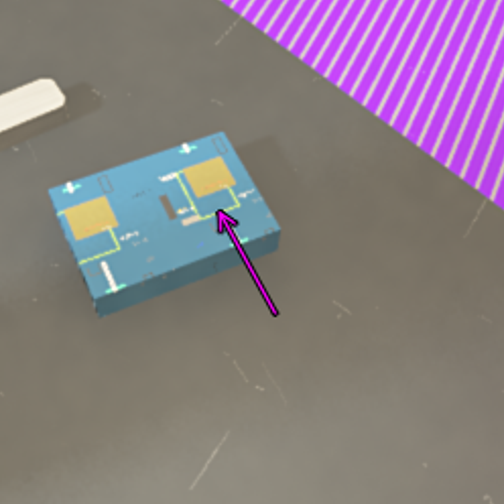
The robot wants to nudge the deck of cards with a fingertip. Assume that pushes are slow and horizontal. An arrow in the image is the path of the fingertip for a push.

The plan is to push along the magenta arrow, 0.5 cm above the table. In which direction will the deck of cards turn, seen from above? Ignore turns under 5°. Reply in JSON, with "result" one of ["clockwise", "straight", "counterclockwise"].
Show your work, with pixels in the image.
The push goes from (275, 313) to (220, 213).
In the image, it goes mostly up.
The center of mass is at (164, 220).
The push's line passes right of the center of mass.
Pushing up, right of the center of mass, turns it counterclockwise.
Answer: {"result": "counterclockwise"}
